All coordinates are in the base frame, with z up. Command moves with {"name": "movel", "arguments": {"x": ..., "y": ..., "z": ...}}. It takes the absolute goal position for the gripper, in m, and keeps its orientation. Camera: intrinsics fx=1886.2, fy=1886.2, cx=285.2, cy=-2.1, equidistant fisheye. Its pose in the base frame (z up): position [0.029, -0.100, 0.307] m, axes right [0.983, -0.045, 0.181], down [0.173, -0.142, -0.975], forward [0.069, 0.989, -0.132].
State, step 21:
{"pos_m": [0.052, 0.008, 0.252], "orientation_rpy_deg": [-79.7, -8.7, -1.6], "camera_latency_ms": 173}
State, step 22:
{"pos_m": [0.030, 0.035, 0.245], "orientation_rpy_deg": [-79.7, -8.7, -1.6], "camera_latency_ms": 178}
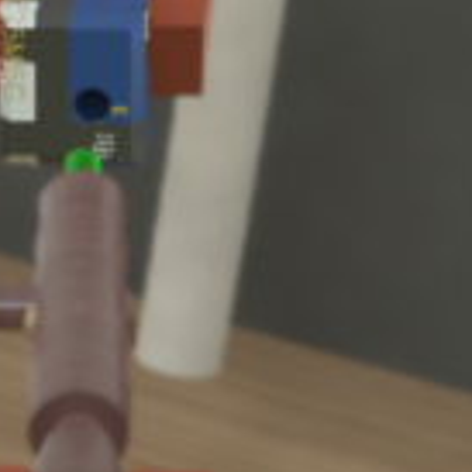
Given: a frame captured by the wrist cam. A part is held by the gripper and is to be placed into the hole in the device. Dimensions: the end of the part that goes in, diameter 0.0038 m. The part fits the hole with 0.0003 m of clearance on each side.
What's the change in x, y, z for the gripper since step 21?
[-0.022, 0.027, -0.007]
